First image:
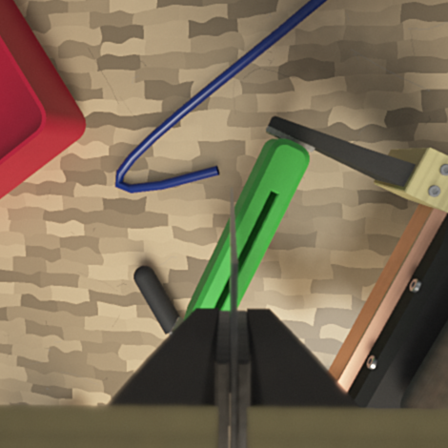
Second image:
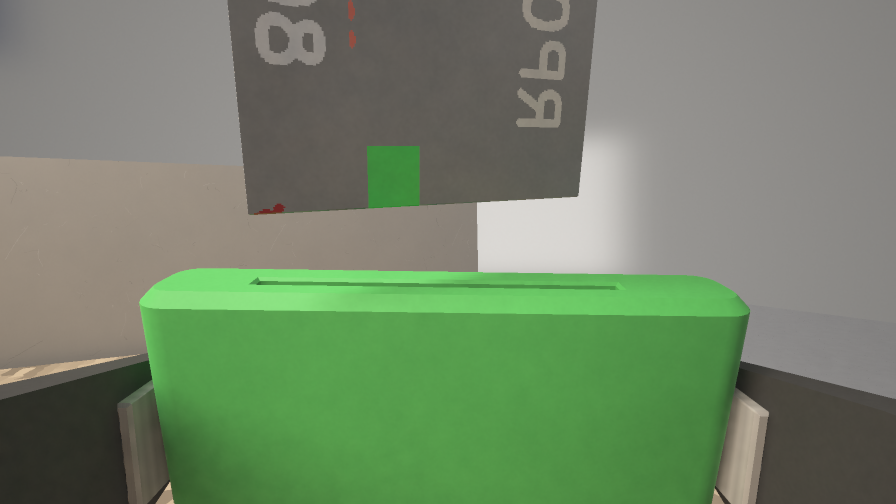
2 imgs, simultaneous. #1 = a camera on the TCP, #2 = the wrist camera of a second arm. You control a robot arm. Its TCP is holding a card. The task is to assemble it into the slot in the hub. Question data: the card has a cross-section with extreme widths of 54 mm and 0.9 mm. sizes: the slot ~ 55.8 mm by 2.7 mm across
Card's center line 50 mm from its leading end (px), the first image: (232, 335)
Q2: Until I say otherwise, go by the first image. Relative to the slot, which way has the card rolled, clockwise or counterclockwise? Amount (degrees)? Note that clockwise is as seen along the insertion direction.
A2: Counterclockwise, 24.8°
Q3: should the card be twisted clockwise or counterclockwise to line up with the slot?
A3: clockwise
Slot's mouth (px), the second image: (438, 283)
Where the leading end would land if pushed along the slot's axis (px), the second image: (437, 276)
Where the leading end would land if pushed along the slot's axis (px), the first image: (231, 258)
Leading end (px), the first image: (231, 267)
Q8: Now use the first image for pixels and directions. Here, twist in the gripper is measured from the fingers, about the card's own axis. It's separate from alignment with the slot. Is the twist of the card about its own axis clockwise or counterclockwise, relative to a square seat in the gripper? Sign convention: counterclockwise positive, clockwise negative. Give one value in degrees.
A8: 0.0
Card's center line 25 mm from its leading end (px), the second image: (440, 27)
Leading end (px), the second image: (438, 204)
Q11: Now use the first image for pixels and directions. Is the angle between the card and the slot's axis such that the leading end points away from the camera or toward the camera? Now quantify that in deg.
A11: Away, 0.1°
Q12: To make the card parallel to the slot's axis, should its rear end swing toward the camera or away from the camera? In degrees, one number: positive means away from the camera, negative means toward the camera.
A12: +0.1
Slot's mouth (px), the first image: (240, 261)
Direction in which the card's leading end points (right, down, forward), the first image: [0.00, -0.16, 0.99]
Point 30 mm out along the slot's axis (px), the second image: (440, 75)
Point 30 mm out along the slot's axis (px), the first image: (242, 291)
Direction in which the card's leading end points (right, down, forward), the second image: [-0.02, 0.96, 0.27]
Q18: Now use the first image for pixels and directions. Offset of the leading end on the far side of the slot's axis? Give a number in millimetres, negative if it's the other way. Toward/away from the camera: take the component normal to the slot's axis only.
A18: -1
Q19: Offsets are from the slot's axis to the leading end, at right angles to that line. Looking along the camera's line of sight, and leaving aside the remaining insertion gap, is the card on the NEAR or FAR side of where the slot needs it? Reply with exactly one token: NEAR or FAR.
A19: NEAR
